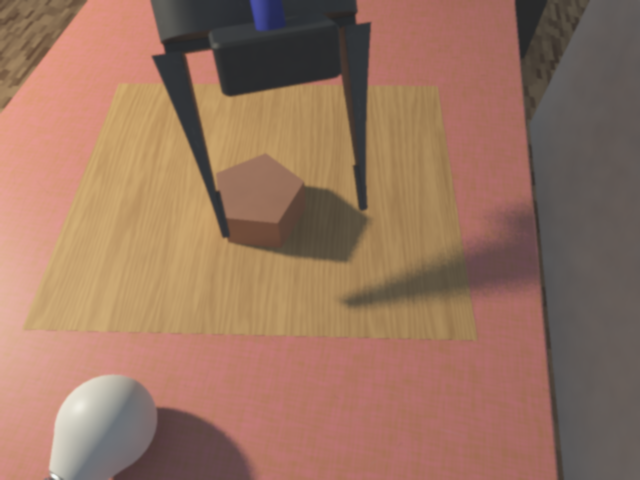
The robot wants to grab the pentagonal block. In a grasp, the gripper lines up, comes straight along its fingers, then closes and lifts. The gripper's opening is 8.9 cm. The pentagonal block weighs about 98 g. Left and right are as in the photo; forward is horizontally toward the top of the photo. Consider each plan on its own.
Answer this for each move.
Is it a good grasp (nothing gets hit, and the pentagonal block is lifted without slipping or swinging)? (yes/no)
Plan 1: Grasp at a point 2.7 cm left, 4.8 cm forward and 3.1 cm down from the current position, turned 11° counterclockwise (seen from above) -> yes
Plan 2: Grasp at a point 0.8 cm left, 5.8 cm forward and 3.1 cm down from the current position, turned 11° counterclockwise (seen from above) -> no
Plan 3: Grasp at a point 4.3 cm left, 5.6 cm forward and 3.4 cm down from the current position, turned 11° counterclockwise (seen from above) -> yes
